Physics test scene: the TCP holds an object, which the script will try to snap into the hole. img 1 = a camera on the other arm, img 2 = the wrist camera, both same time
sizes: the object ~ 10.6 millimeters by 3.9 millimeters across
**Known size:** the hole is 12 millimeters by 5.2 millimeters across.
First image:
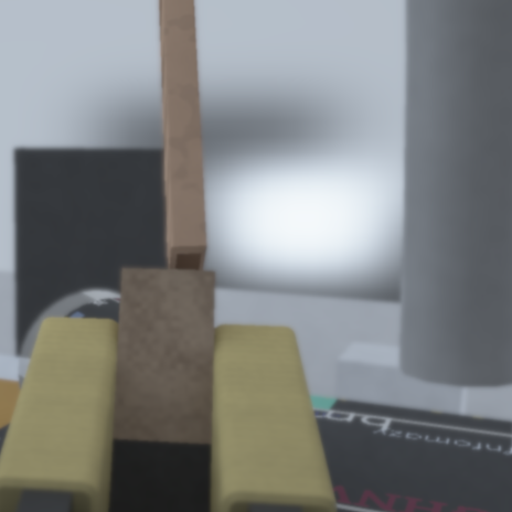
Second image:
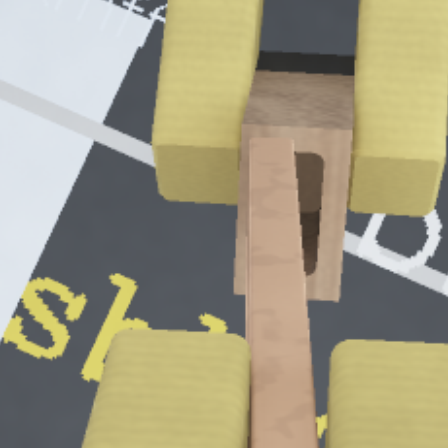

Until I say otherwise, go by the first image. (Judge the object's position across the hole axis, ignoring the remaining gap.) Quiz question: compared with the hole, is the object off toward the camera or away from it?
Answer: Toward it
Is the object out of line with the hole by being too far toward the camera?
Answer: Yes
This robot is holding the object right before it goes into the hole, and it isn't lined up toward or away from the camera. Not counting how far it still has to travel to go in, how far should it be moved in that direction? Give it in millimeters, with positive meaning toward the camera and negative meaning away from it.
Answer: -2.7 mm
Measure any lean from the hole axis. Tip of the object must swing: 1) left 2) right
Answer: 1
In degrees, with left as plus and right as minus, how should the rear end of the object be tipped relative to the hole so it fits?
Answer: -4°
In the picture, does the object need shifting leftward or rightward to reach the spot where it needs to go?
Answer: It needs shifting leftward.
